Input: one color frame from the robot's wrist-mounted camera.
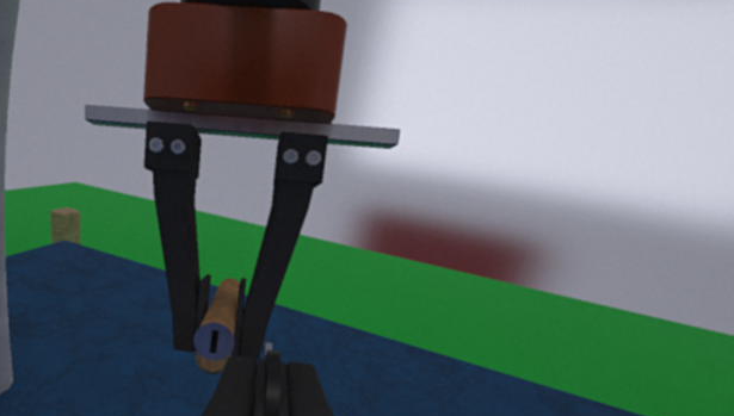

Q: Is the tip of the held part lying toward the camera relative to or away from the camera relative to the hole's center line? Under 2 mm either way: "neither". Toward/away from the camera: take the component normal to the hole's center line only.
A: neither
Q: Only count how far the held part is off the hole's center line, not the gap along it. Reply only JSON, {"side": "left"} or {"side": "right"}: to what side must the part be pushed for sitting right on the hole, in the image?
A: {"side": "left"}
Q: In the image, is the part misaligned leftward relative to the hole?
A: No
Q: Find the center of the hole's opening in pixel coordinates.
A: (214, 341)
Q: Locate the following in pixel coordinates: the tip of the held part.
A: (267, 351)
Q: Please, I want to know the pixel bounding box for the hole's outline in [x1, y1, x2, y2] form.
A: [209, 329, 219, 353]
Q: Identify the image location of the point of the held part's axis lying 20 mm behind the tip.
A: (268, 375)
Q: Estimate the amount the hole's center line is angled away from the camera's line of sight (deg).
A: 23
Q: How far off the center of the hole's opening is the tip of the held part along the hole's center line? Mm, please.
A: 1 mm
